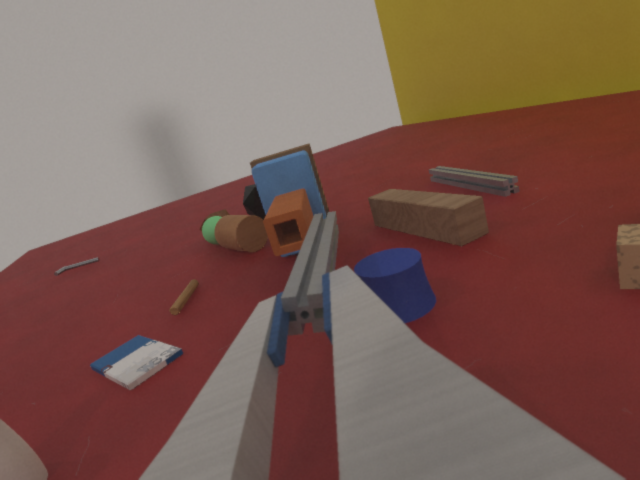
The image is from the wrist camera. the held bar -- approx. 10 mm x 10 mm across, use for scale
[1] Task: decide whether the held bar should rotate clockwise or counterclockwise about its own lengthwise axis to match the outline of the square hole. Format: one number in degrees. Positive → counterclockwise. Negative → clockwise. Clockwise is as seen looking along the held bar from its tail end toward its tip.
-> 7
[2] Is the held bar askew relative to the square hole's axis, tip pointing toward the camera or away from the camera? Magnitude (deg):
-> away, 2°
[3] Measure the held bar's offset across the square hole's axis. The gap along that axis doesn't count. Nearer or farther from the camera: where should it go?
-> farther
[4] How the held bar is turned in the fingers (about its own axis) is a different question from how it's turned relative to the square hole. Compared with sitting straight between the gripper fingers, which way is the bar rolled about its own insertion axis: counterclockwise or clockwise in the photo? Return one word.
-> clockwise
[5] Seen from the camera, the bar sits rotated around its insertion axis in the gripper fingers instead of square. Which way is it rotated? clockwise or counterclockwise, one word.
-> clockwise
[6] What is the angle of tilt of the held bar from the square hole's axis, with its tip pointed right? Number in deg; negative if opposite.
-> 4
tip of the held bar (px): (326, 223)
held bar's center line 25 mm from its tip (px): (323, 236)
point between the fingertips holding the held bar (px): (306, 289)
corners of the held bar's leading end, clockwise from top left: (314, 214), (335, 211), (338, 231), (317, 234)
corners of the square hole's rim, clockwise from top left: (273, 225), (295, 219), (302, 240), (280, 246)
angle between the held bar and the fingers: 6°
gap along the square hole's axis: 3.0 mm
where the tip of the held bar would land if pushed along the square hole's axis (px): (326, 221)
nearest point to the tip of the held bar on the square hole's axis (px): (287, 234)
